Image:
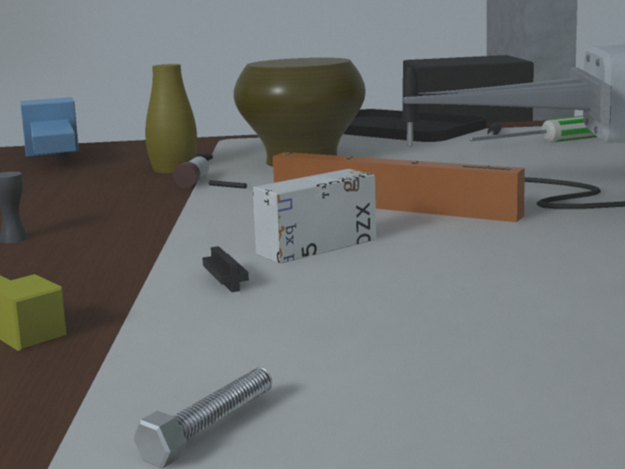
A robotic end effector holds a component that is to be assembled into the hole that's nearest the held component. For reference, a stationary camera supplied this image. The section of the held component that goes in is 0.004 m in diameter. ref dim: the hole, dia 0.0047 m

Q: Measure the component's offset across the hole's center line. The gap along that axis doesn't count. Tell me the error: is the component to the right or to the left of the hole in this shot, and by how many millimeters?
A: To the left, 3.0 millimeters

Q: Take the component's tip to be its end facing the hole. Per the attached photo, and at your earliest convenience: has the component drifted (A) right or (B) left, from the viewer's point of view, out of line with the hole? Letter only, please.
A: B

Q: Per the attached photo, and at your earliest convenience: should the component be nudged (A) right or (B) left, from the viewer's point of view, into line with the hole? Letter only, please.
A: A
